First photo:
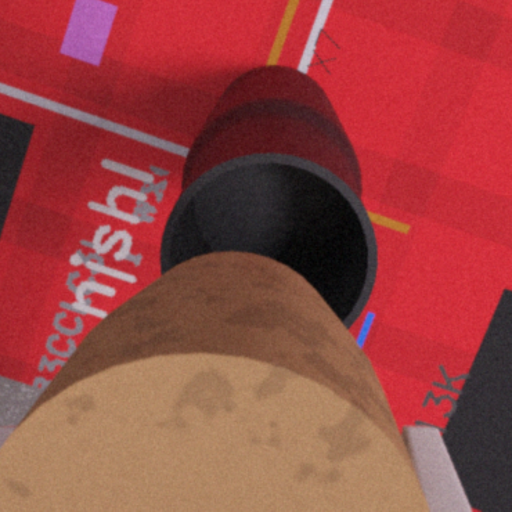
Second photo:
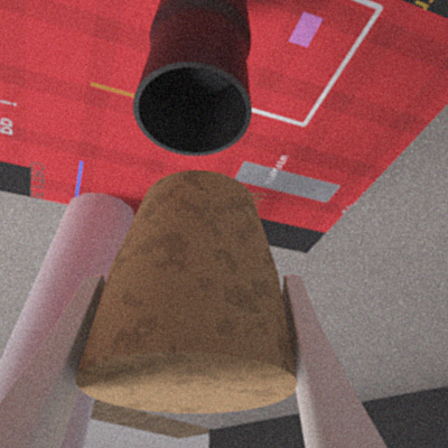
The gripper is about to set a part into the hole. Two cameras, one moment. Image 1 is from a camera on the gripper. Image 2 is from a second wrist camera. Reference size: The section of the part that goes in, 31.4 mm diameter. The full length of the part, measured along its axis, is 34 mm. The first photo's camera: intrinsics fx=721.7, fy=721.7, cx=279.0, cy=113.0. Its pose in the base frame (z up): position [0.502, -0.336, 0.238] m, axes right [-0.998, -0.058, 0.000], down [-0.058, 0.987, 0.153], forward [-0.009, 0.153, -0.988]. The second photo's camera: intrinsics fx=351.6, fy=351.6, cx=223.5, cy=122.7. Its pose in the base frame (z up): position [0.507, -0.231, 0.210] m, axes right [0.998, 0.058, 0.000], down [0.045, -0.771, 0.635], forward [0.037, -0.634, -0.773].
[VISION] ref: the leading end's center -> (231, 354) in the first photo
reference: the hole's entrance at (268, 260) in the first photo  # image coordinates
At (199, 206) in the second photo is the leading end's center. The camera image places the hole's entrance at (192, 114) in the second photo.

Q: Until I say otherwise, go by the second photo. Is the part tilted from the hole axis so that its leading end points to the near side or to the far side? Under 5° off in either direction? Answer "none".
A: none
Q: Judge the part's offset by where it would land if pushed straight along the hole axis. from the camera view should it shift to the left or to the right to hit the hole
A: to the left
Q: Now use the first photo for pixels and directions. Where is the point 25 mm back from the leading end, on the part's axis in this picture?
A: (211, 498)
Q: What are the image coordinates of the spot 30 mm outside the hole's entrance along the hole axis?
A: (265, 348)
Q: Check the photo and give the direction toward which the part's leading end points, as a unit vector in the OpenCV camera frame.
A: [0.00, -0.14, 0.99]
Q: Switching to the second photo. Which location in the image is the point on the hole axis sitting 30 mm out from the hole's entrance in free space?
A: (183, 194)
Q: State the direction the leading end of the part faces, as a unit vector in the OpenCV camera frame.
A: [0.00, -0.65, 0.76]
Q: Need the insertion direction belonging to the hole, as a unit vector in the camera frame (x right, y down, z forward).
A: [0.00, -0.63, 0.77]
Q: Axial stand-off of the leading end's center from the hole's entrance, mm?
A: 32.9 mm
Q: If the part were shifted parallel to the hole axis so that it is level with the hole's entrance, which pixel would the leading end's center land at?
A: (205, 116)
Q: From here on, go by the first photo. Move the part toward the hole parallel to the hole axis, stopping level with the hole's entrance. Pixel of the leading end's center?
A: (245, 255)
